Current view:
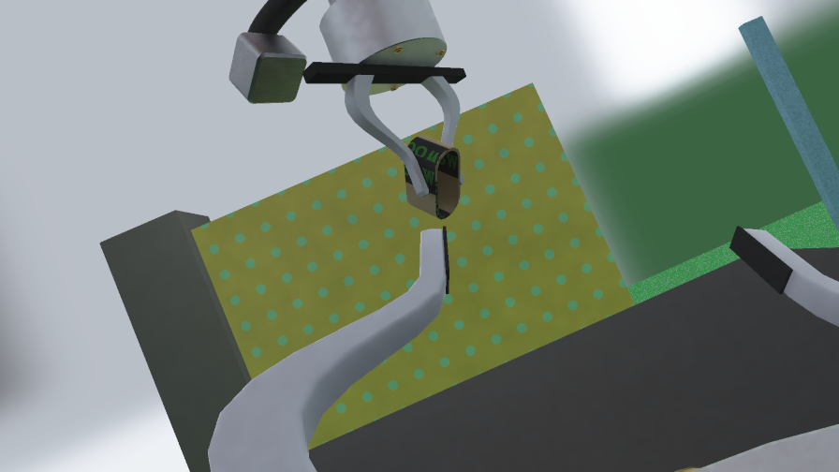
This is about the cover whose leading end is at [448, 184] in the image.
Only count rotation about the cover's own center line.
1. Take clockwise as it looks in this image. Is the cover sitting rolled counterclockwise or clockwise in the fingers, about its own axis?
counterclockwise
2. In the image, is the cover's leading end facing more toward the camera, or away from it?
toward
